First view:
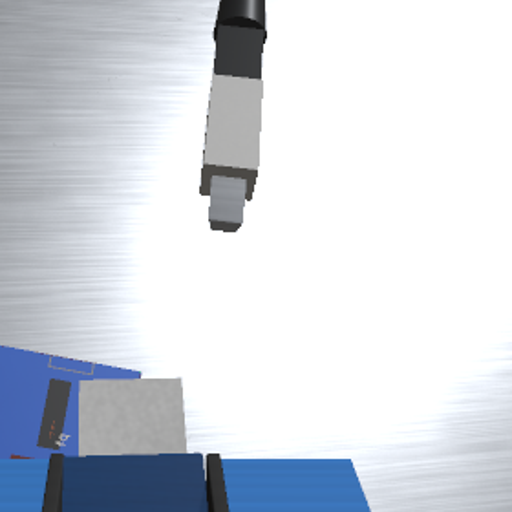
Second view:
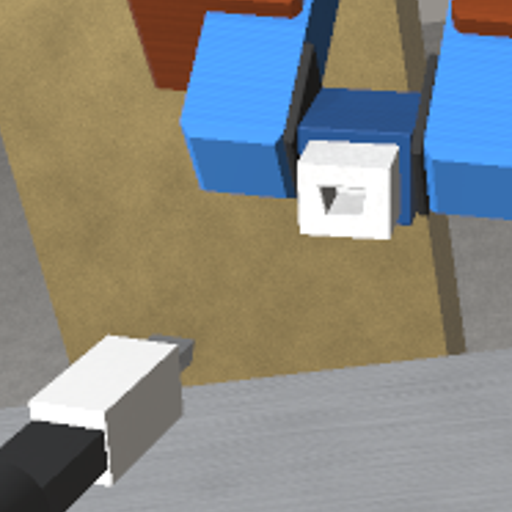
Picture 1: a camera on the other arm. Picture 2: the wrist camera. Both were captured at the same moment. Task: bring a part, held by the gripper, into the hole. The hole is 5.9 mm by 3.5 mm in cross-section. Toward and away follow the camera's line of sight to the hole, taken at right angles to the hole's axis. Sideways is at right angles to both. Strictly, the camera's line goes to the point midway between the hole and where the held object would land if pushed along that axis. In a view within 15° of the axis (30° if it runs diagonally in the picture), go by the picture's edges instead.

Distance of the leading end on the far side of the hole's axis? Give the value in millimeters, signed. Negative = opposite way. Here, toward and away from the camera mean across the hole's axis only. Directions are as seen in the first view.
9.0
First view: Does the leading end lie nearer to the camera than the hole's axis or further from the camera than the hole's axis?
further
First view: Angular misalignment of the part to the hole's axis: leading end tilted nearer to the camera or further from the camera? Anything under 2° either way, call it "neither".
neither
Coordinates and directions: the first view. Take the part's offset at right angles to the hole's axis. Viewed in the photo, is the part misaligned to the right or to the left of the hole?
Right
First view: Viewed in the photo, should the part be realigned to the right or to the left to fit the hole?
Left
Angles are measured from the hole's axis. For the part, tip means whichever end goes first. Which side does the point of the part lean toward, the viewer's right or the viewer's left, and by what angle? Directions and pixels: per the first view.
The viewer's left, 9.5°
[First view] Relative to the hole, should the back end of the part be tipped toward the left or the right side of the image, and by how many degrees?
Toward the left side, 9.5 degrees
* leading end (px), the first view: (224, 226)
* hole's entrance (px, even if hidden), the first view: (129, 395)
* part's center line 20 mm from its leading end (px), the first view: (233, 120)
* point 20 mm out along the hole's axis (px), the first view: (125, 248)
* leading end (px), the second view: (175, 348)
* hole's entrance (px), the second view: (343, 202)
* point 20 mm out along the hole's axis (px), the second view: (314, 264)
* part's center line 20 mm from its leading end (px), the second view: (96, 421)
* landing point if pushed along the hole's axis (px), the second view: (231, 253)
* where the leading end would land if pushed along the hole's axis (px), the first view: (247, 417)
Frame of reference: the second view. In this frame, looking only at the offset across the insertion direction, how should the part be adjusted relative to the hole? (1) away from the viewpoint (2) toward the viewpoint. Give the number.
2
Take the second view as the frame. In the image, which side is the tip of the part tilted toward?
Right
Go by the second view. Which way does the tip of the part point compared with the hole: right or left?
Right
